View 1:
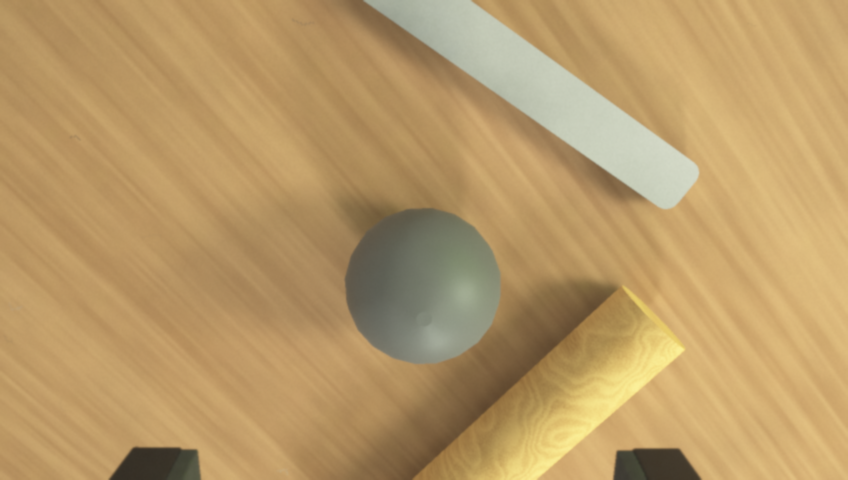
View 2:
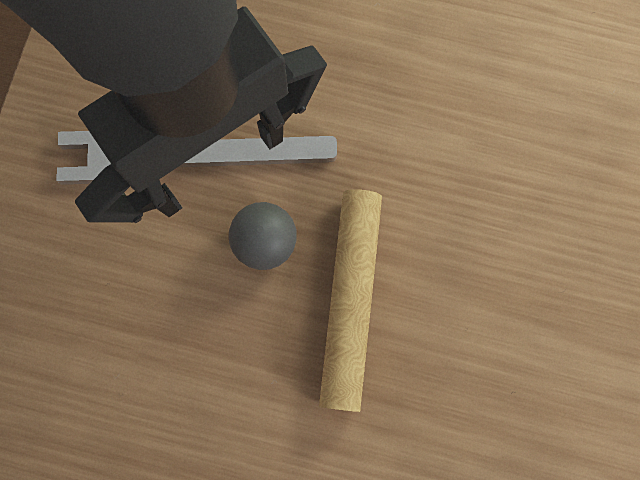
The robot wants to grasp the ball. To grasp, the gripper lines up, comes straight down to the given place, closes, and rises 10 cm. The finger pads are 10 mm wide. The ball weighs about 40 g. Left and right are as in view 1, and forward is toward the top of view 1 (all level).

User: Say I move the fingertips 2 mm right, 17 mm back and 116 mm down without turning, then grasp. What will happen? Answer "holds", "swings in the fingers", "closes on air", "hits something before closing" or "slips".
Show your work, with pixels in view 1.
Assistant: Open fingertips: (320, 281) and (512, 283)
Their height above the table: 30 mm
Way in: clear.
The fingers overlap it by 20 mm from their tips.
Width at the pads: 48 mm
Once gripped, the pads press on it about 10° from head-on.
Weight: about 40 g
Center of mass: (422, 285), 3 mm horizontally from the middle of where it's gripped
The pads can hold that.
Answer: holds

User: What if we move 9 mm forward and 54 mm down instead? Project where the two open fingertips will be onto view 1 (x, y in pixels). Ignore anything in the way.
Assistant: (269, 279) and (548, 281)

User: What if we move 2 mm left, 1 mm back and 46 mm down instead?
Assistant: (258, 339) and (545, 340)

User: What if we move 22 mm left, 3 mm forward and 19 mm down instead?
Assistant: (104, 390) and (457, 391)
